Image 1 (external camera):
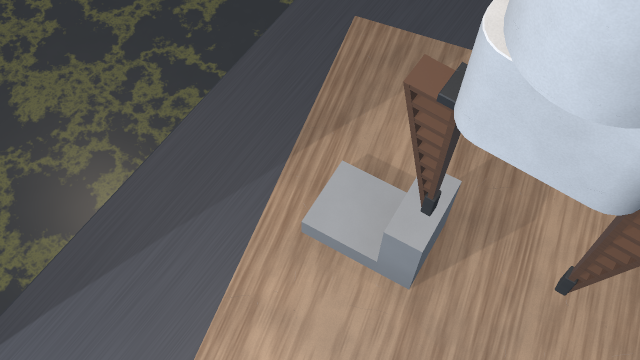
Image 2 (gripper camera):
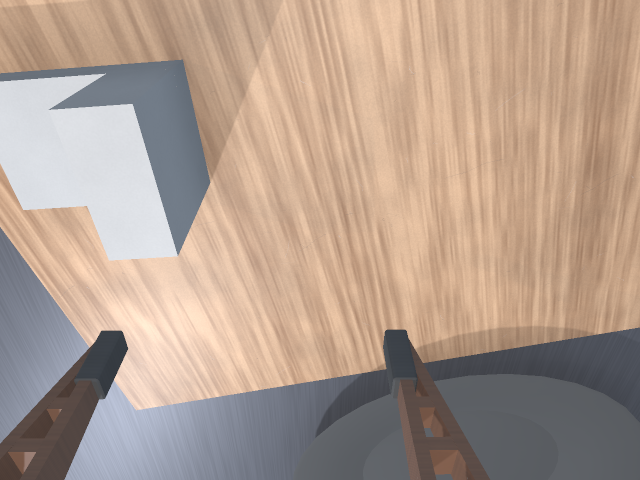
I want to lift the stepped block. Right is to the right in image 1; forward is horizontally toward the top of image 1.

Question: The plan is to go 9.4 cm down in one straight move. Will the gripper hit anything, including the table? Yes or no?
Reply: Yes
